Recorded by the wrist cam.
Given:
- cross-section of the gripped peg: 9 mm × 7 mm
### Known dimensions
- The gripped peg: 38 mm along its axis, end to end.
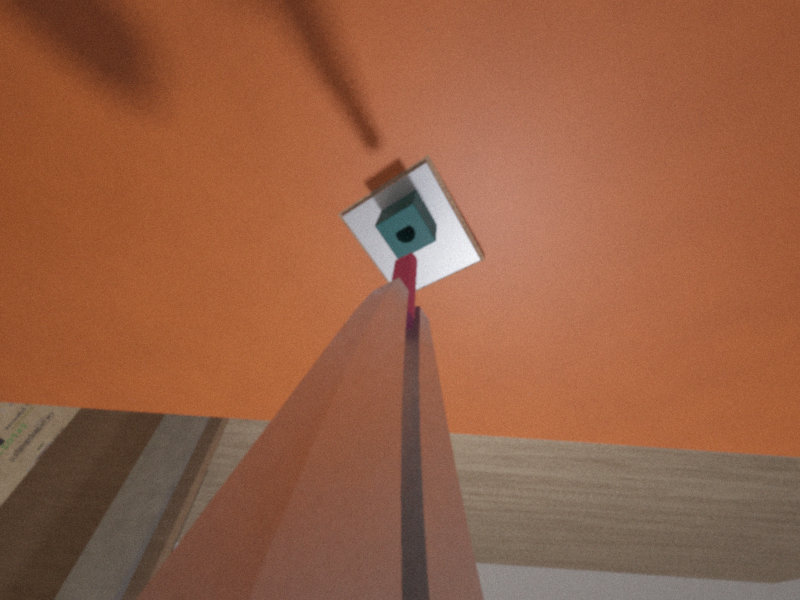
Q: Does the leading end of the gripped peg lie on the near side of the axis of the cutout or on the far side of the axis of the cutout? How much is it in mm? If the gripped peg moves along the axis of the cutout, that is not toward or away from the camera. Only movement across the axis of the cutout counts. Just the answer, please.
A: near side, 2.4 mm
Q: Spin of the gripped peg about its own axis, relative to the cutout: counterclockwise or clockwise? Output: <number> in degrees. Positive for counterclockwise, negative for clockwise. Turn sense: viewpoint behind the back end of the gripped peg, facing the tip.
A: -4
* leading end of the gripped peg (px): (406, 261)
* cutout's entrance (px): (405, 233)
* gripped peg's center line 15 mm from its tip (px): (403, 280)
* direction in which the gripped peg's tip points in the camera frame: [0.10, -0.56, 0.82]
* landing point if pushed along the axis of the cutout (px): (412, 230)
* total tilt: 2°
